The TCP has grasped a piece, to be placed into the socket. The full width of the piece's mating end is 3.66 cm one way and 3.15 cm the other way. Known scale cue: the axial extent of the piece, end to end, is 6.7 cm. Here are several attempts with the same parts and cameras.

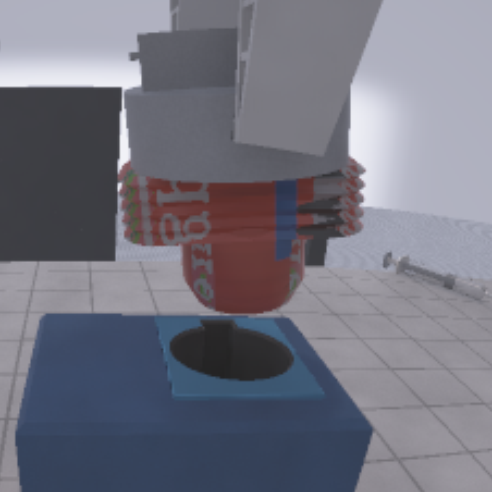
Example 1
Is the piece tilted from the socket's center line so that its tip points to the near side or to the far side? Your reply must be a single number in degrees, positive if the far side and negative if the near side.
8

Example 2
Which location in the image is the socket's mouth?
[231, 350]

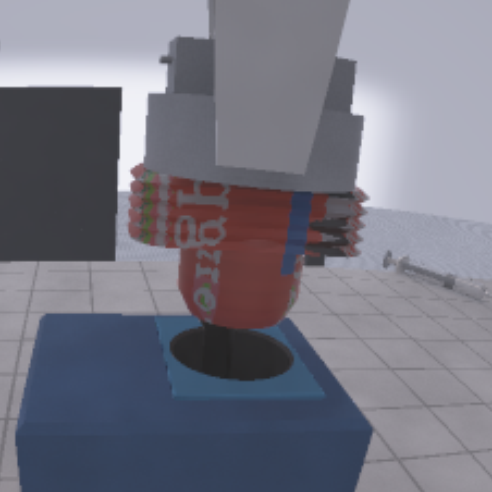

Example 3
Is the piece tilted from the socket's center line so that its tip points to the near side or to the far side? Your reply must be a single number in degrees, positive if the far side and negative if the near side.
0

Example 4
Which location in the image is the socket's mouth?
[231, 350]

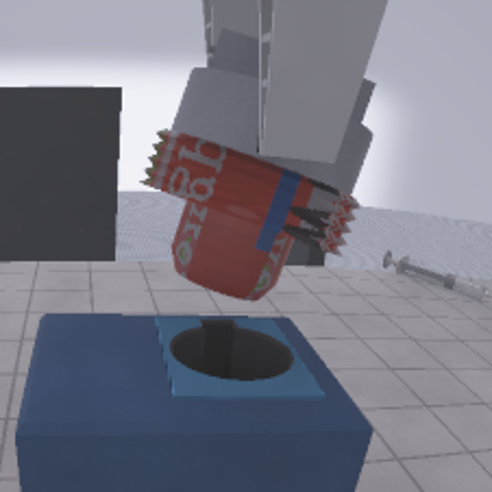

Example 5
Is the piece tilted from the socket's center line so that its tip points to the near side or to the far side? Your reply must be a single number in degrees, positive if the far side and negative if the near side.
-7

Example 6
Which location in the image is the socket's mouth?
[231, 350]

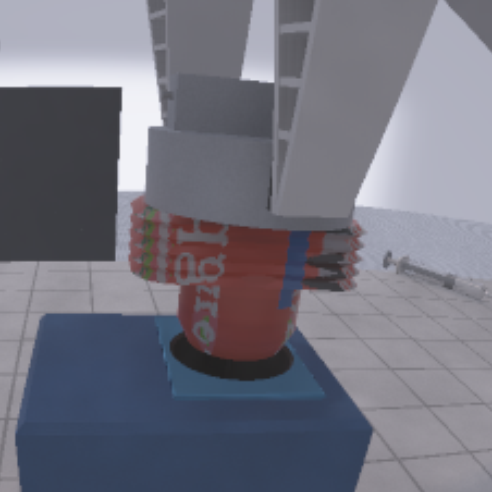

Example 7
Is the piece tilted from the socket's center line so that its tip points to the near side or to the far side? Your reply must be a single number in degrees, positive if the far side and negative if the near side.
0

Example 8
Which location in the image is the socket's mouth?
[231, 350]

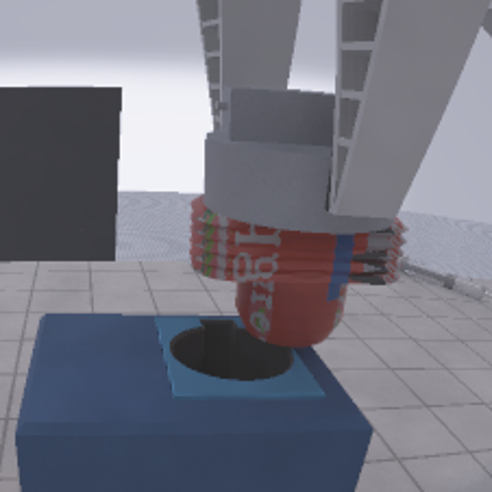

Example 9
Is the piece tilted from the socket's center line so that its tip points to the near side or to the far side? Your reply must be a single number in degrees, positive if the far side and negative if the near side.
4

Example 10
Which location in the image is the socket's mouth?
[231, 350]

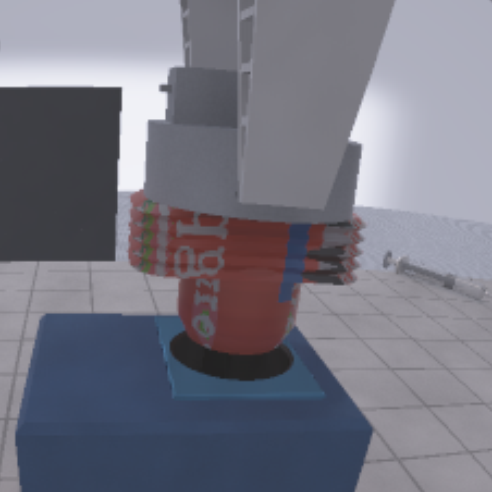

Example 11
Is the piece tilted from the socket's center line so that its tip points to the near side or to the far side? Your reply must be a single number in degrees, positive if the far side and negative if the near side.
0

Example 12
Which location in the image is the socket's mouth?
[231, 350]

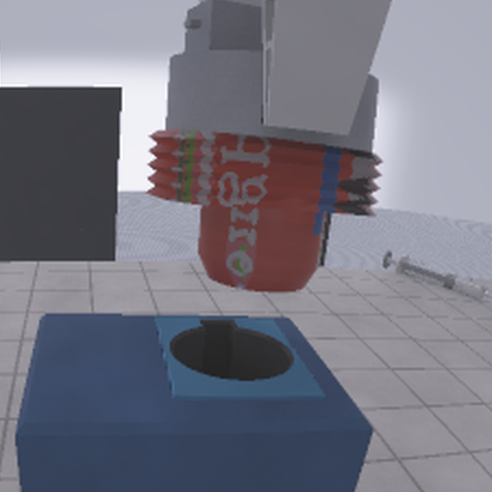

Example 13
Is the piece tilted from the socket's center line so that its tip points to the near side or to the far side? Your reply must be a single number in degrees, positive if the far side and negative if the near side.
-4

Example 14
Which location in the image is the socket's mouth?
[231, 350]
